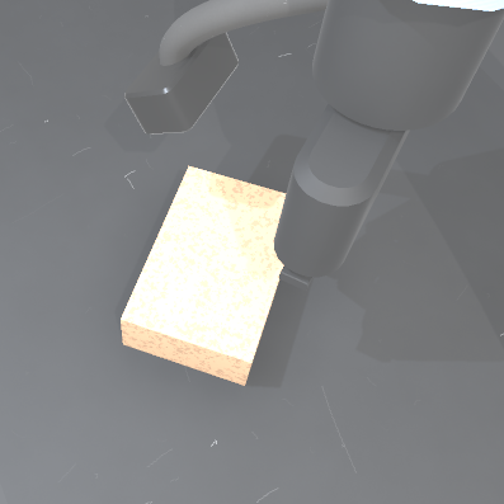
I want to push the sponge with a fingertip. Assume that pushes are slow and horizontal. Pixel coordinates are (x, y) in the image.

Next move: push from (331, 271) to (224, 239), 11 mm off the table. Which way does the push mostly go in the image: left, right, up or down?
left

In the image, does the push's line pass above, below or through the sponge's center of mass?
Above it

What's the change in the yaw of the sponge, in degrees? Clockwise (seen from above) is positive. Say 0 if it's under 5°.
-25
